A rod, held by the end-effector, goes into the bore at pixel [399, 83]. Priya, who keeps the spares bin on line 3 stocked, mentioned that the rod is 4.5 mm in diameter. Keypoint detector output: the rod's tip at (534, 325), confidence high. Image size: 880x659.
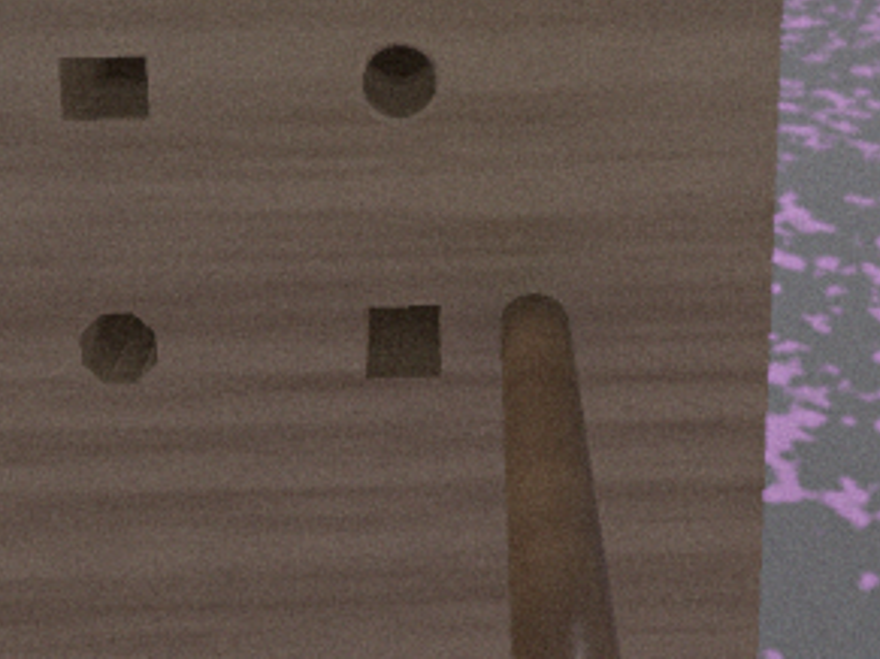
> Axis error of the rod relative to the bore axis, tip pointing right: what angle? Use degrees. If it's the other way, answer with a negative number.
5
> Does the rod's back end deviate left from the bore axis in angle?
Yes
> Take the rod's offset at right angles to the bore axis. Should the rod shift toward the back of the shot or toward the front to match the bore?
Toward the front
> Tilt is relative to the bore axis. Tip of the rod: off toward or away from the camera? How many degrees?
Toward, 2°
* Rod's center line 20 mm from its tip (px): (557, 569)
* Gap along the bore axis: 2 mm
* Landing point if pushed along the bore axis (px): (530, 309)
